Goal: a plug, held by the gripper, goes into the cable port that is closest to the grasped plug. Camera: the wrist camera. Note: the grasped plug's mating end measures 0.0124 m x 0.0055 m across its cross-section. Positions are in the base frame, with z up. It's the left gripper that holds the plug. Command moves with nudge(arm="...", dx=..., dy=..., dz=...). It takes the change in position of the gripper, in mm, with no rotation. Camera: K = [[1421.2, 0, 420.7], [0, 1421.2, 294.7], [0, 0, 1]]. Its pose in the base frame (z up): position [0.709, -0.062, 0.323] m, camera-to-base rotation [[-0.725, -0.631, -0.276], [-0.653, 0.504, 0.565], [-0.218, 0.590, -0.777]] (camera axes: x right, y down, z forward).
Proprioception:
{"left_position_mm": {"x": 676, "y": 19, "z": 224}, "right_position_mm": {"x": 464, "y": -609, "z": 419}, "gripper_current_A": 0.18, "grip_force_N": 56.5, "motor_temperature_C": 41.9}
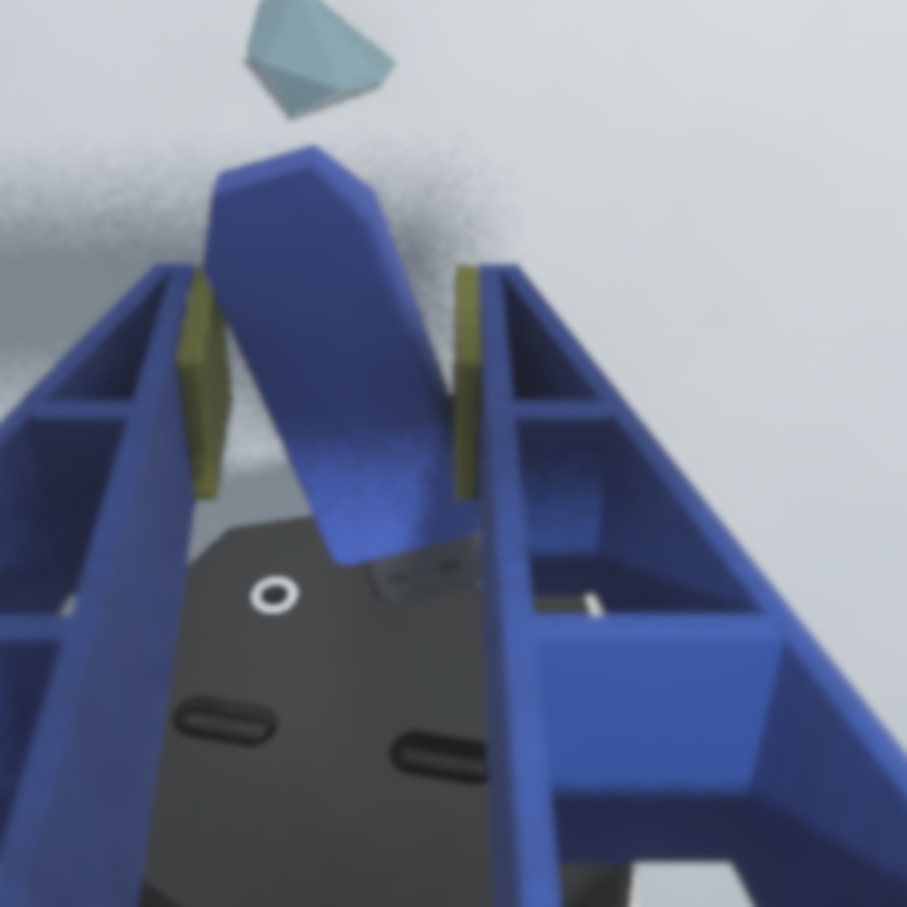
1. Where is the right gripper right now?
{"x": 464, "y": -609, "z": 419}

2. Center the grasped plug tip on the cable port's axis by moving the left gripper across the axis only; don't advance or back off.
nudge(arm="left", dx=0, dy=0, dz=-3)
